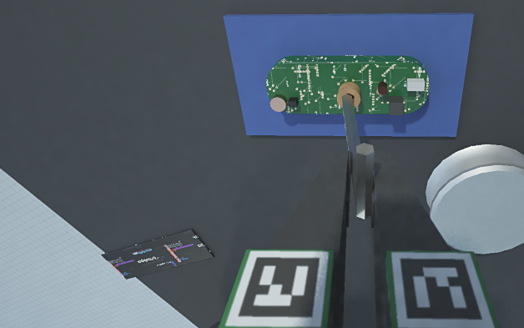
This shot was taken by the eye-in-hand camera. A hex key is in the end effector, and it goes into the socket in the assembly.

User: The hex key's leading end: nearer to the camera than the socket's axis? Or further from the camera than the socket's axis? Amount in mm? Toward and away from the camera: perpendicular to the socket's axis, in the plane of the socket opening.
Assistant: 0 mm

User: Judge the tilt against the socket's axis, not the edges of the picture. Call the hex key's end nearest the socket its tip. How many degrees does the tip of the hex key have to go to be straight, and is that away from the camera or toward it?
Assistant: 5°, away from the camera

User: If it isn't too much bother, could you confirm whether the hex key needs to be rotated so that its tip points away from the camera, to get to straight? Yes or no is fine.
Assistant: Yes

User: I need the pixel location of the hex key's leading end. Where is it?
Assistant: [346, 98]

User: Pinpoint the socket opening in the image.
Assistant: [348, 99]

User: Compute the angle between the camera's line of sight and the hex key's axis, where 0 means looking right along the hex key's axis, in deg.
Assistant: 31

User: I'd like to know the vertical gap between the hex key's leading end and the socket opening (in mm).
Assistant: 1

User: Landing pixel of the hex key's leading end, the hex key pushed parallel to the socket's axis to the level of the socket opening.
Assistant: [346, 98]

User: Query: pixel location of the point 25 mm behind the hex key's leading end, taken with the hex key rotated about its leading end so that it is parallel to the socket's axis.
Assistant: [342, 123]
